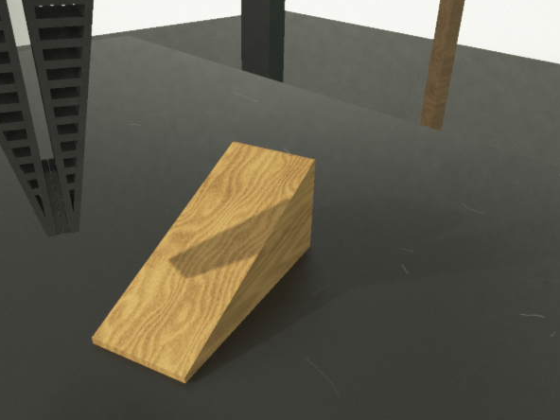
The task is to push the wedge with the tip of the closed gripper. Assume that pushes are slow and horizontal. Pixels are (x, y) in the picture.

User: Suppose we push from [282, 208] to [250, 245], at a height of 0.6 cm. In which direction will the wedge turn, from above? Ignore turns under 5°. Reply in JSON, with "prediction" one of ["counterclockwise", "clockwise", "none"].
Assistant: {"prediction": "none"}
